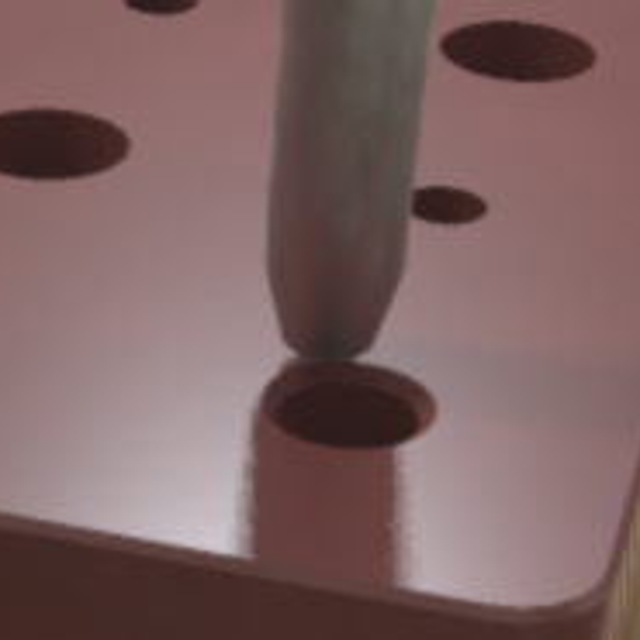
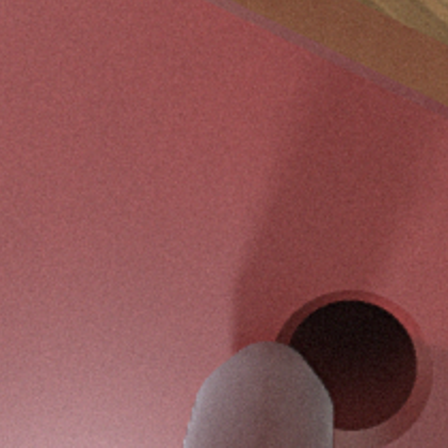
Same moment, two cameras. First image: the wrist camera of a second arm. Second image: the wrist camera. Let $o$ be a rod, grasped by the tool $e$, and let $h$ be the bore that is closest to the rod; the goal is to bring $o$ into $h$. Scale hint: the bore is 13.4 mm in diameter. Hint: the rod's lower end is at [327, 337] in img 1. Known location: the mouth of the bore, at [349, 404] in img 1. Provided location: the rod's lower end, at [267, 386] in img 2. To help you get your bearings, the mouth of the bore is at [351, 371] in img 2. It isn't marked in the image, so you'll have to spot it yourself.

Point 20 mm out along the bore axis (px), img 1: [368, 204]
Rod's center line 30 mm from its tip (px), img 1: [355, 29]
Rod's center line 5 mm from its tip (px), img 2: [264, 408]
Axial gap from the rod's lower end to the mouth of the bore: 2.5 mm
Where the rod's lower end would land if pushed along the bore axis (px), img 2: [269, 375]
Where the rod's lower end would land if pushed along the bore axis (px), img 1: [325, 361]

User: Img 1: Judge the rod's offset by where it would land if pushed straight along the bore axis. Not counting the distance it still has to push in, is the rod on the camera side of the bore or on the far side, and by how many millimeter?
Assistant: On the far side, 7.7 mm.

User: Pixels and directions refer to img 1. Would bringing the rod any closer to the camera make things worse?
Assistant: No

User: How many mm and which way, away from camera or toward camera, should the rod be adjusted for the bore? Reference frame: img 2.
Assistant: 0.9 mm toward the camera.

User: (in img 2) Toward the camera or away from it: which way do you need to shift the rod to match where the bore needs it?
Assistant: Toward
